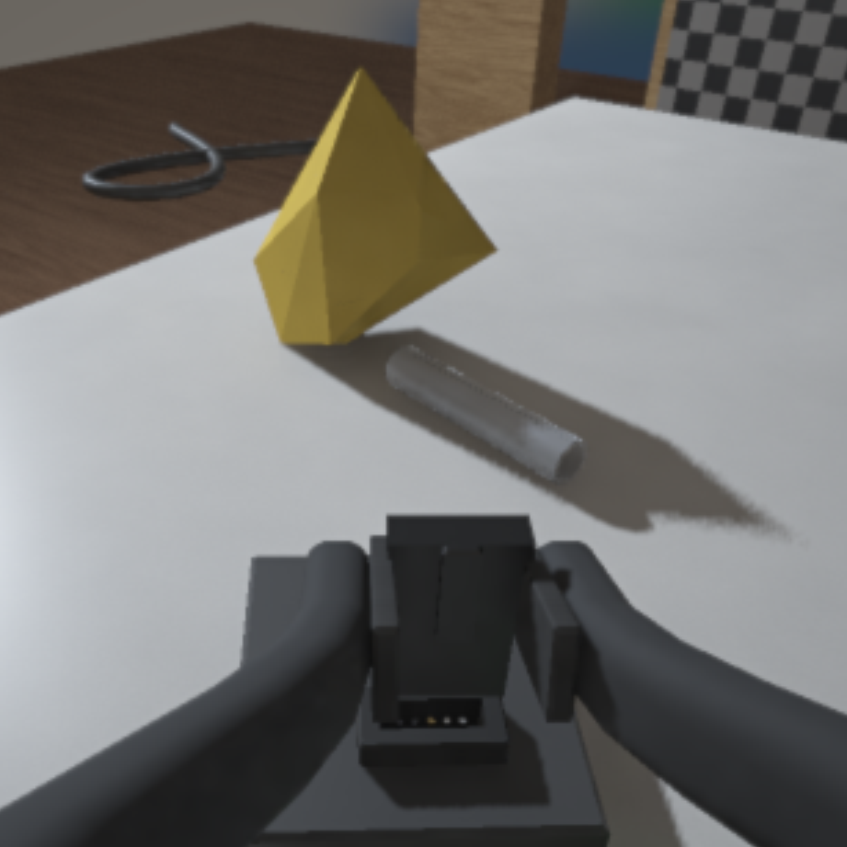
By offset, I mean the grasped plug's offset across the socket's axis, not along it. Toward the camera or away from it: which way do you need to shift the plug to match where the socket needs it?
Away

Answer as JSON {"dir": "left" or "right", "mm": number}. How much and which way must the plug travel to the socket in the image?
{"dir": "left", "mm": 1.3}
